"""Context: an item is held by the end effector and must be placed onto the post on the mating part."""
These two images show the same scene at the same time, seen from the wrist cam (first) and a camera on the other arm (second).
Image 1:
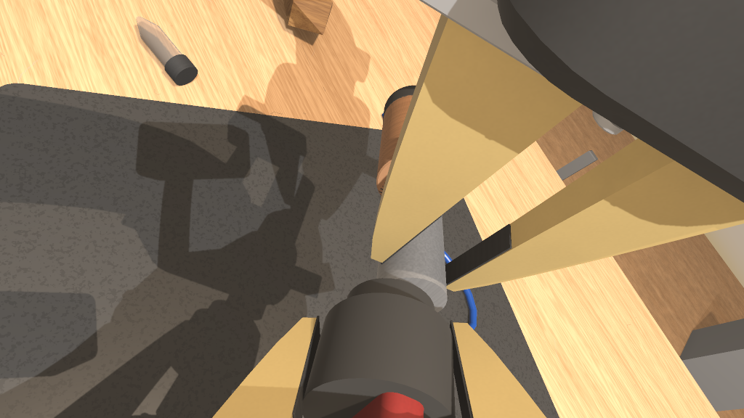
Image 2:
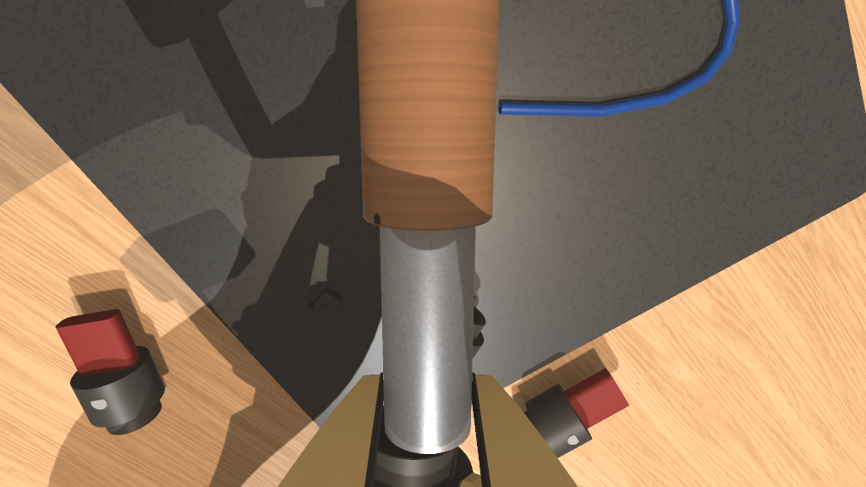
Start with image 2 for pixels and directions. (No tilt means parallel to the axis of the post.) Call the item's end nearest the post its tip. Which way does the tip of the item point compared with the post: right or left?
Right
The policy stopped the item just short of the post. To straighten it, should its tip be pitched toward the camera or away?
Its tip should be pitched toward the camera.
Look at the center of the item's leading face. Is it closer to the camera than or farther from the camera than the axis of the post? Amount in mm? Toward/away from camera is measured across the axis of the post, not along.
3.9 mm farther
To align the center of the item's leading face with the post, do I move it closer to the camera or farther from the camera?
closer
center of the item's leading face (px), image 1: (389, 308)
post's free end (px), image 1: (410, 299)
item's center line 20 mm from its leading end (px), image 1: (383, 366)
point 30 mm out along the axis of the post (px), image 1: (409, 395)
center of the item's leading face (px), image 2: (408, 428)
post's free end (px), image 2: (427, 425)
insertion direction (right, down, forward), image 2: [0.00, -0.97, -0.24]
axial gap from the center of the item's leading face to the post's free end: 3.6 mm
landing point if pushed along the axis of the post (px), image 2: (408, 416)
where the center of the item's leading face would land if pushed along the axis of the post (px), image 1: (390, 299)
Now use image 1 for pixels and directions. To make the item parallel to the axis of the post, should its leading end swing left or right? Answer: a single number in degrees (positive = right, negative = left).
-2
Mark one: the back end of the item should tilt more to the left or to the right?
right
